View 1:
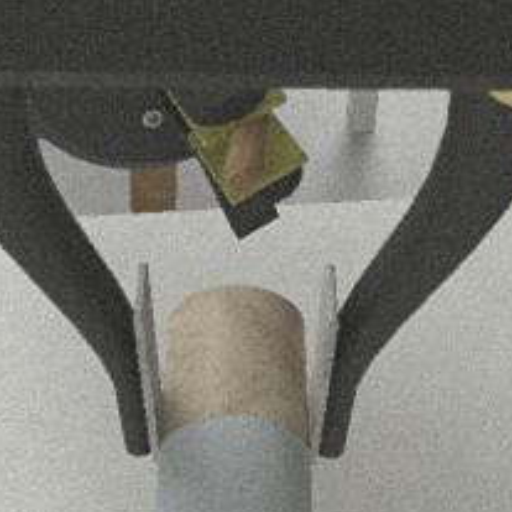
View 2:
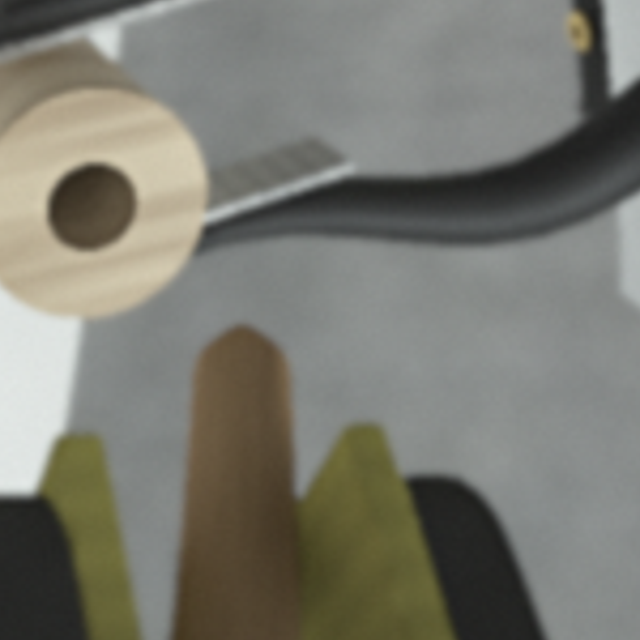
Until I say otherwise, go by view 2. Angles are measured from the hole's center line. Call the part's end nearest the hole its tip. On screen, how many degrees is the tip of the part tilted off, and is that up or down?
3°, up
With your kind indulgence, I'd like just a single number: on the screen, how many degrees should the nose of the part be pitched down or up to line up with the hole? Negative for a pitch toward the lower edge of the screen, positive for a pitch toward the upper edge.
-3°
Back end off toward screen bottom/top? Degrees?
Toward screen bottom, 3°
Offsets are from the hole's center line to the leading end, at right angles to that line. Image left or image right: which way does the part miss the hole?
Image right
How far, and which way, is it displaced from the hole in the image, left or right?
2.4 mm right
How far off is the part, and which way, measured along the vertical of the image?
1.3 mm toward the top
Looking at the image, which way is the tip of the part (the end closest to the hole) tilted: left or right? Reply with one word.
right
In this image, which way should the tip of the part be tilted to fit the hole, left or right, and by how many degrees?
Left, 20 degrees
